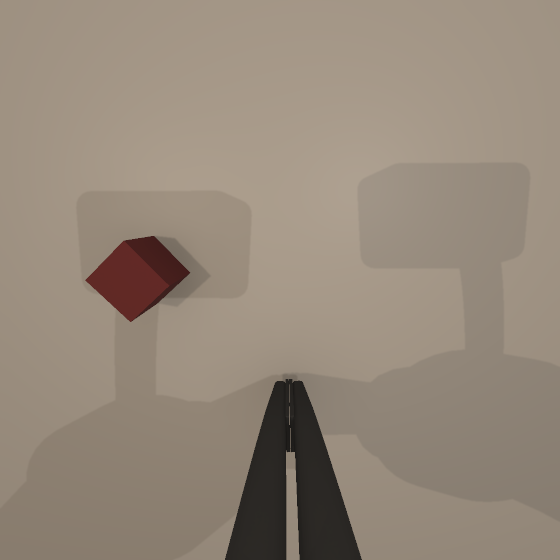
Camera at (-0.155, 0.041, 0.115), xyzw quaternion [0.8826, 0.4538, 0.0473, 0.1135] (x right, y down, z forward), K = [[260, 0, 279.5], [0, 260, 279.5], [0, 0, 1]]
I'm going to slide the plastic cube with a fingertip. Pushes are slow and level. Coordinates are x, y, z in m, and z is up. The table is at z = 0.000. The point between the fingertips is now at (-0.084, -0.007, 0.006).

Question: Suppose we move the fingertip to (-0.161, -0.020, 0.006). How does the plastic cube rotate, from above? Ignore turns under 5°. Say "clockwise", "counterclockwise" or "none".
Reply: none
